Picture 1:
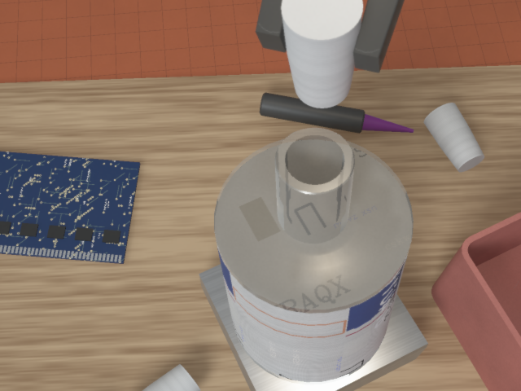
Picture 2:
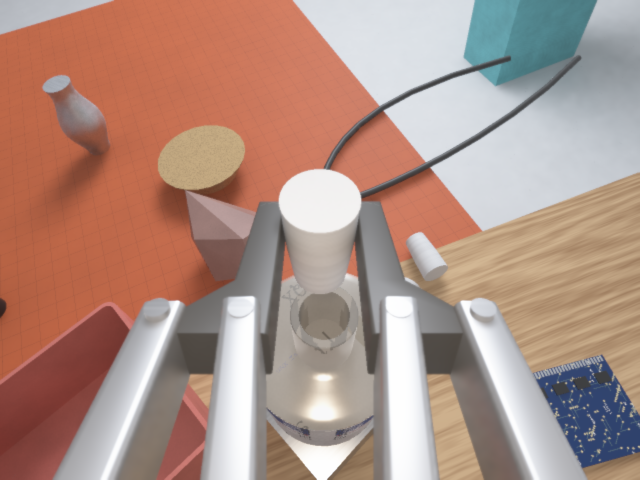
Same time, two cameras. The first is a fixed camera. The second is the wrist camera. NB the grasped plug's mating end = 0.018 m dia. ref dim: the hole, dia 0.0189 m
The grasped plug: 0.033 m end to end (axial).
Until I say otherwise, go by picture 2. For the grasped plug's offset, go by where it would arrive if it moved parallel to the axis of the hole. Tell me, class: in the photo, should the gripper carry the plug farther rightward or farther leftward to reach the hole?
It should carry it farther rightward.

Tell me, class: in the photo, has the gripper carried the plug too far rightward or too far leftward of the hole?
It has carried it too far leftward.

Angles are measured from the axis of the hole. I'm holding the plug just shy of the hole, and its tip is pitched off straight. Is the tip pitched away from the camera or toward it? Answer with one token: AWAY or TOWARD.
TOWARD

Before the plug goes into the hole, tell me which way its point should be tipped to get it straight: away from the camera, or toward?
Away

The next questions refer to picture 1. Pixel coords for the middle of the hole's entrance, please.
[314, 159]

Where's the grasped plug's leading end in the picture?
[322, 84]

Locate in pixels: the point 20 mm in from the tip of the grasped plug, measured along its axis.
[322, 39]

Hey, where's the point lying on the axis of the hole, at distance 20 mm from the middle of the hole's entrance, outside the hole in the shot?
[315, 121]

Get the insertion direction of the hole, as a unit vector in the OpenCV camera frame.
[0.04, 0.51, 0.86]

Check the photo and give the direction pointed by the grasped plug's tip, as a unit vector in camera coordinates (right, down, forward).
[0.08, 0.42, 0.90]

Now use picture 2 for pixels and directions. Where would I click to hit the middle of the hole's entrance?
[324, 314]

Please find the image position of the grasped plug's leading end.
[320, 271]

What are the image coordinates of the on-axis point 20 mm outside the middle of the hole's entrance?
[324, 294]

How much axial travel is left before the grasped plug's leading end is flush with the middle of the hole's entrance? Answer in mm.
38 mm

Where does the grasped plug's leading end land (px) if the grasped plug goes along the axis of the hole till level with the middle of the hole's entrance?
[320, 314]

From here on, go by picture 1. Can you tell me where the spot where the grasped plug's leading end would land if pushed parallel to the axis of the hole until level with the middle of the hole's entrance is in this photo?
[319, 160]
